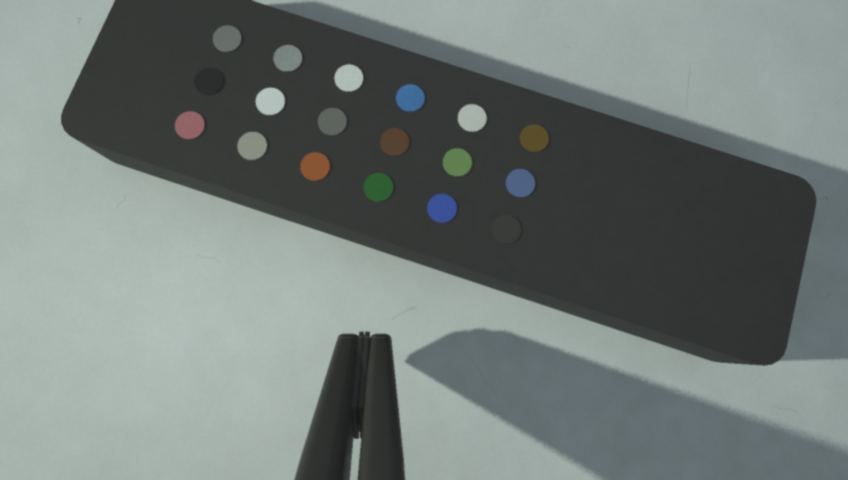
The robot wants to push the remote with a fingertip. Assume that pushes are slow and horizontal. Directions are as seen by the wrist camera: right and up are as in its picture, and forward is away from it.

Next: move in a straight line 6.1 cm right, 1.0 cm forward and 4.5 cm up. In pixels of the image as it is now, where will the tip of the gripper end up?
(603, 167)

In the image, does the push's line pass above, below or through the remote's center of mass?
Below it

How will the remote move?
It slides, and turns counterclockwise by about 25° (seen from above).
